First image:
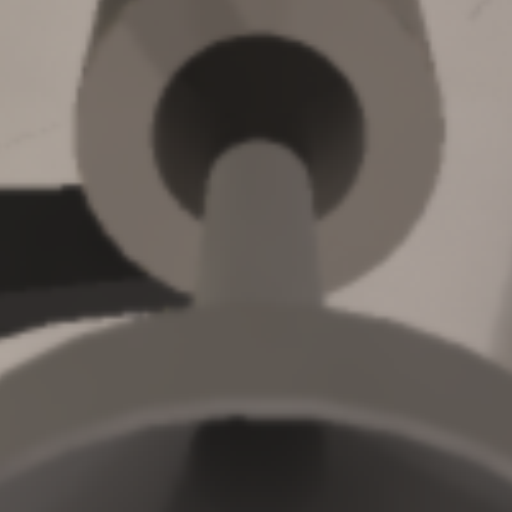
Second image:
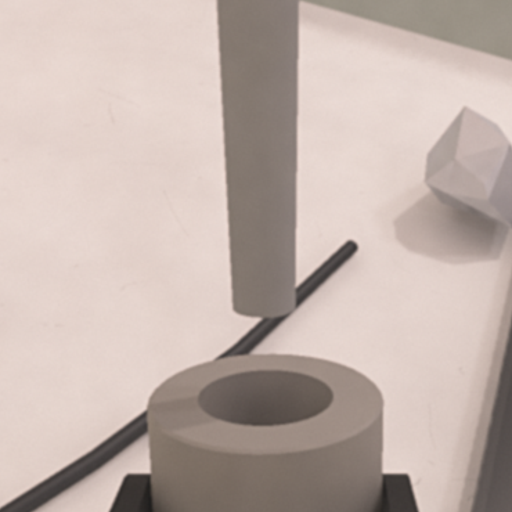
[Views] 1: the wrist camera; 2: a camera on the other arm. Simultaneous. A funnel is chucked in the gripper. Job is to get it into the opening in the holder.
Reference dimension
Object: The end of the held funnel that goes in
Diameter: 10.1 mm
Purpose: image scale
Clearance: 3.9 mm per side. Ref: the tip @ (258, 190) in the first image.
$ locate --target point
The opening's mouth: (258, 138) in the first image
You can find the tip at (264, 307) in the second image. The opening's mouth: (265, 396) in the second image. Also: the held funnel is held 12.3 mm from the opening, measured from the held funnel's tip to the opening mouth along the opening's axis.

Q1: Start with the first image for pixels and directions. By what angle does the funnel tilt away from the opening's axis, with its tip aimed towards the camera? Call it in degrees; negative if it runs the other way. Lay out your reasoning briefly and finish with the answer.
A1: Tip at (258, 190)
50 mm back along its center line: (258, 493)
If it were straight, that would be at (258, 493)
The difference has a component of 0.0 px farther from the camera
At about 15.31 px/mm, that's 0.0 / 15.31 = 0.0 mm
Its back end leans asin(0.0 / 50) = 0° that way
So: 0
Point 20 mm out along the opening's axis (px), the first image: (258, 226)
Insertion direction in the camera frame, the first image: [0.00, -0.43, 0.90]
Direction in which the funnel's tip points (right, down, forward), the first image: [0.00, -0.43, 0.90]
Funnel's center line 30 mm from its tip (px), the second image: (259, 69)
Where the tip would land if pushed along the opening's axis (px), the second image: (265, 396)
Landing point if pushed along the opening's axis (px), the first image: (258, 138)
